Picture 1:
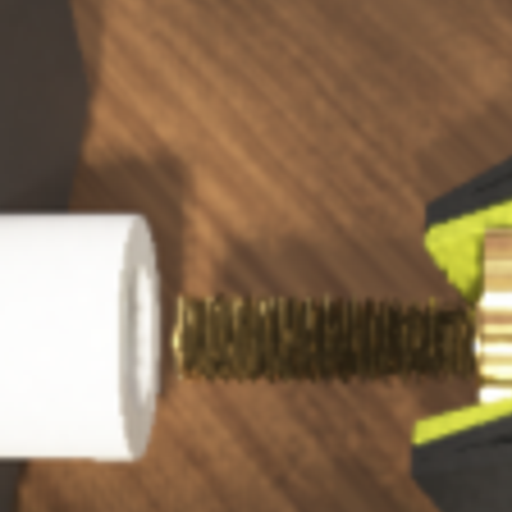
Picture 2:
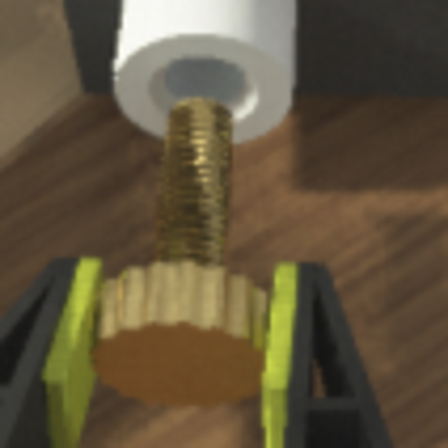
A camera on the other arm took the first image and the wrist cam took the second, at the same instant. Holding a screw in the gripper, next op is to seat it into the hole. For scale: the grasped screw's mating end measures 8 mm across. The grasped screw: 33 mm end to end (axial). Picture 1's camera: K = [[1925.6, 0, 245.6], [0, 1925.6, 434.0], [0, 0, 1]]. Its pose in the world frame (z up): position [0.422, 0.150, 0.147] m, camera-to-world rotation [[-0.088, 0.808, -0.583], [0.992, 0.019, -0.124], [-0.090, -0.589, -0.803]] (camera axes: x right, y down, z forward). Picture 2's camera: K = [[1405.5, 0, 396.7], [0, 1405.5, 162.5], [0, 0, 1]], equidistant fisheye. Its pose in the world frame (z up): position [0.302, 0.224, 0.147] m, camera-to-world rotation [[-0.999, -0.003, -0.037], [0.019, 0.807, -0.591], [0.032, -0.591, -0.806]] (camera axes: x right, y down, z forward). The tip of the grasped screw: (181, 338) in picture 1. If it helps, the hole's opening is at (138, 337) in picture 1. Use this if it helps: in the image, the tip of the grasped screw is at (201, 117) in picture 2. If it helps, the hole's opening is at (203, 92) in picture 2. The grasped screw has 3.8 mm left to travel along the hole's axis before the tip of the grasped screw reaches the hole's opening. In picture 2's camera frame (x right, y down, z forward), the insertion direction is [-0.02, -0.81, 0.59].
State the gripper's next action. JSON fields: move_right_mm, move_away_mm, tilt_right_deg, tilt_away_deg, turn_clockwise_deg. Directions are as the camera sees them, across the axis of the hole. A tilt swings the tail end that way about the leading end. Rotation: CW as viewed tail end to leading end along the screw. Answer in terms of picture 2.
{"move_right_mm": 0.0, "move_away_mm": 0.0, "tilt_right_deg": 0, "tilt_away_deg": 0, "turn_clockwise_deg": 0}
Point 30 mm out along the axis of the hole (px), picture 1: (487, 342)
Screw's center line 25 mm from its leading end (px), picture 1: (473, 342)
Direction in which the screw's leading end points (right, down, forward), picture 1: [-0.99, -0.02, 0.13]
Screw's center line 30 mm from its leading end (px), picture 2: (183, 345)
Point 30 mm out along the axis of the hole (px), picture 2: (186, 314)
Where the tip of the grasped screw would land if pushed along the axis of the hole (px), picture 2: (203, 92)
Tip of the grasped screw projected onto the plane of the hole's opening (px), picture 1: (138, 337)
